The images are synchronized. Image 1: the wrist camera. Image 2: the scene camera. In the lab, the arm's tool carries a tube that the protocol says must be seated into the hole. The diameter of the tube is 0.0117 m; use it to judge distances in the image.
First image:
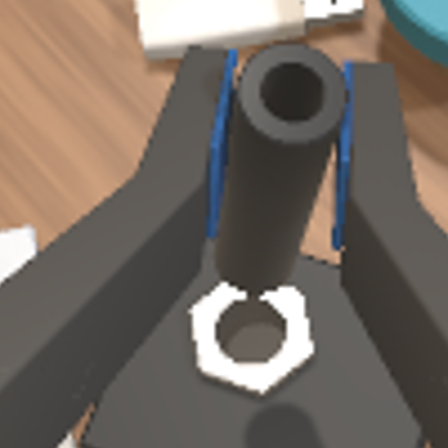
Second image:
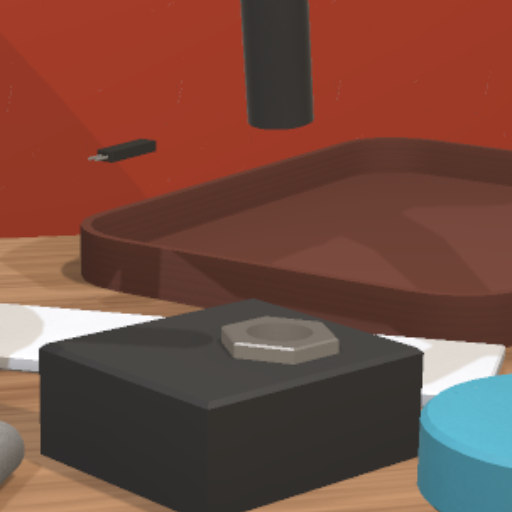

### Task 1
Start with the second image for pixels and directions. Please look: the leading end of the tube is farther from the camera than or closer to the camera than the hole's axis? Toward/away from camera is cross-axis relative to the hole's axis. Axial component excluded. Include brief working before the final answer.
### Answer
The second image: lower end at (280, 119), hole at (279, 331)
The first image: lower end at (254, 256), hole at (251, 330)
Let g be the gap along the axis, d the offset away from the second image's camera, and s the offset to the right in the second image
s ≈ -0.7 mm
In the second image it looks 37.0 mm out along the axis: 0.96 g + 0.27 d = 37.0
In the first image it looks 4.1 mm across the axis (right is positive): -0.99 d - 0.11 s = 4.1
Solving: g = 39.7 mm, d = -4.1 mm
Answer: closer
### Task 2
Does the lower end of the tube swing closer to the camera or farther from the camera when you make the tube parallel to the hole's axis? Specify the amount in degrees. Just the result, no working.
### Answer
closer, 7 deg
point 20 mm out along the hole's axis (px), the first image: (239, 299)
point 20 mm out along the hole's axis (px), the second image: (282, 225)
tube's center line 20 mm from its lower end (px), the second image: (274, 6)
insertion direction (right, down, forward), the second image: [-0.03, 0.94, 0.33]
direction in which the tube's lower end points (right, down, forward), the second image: [0.04, 0.89, 0.45]
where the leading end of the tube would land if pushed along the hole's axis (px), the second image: (275, 337)
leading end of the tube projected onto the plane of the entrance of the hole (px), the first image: (274, 324)
